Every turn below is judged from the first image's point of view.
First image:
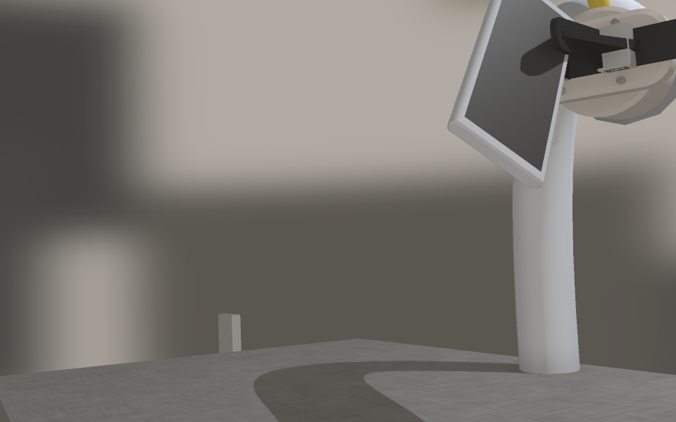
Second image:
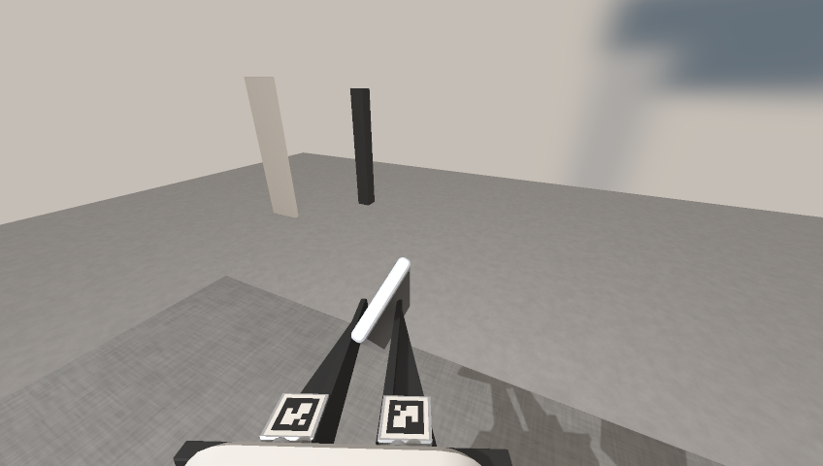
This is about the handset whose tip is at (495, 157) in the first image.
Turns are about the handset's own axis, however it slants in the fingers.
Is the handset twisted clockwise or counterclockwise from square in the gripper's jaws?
counterclockwise

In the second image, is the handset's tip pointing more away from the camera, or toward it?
away

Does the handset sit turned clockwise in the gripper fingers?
no
